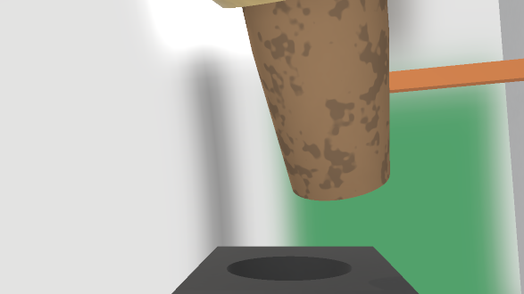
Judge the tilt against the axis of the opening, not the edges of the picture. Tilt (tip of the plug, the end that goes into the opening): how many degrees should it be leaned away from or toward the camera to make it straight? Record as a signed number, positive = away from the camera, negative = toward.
-20°

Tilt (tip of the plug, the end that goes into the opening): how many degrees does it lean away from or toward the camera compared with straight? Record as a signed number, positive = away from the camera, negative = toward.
20°

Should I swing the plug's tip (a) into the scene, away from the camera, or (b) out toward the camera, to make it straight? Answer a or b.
b

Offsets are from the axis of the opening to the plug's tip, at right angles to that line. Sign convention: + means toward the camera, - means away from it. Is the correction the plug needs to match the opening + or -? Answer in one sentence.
The correction is +.

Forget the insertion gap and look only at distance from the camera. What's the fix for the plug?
Move it toward the camera.

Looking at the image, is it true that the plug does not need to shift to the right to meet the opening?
Yes

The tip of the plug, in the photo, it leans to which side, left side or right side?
right

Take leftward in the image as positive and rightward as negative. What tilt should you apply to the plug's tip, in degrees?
9°
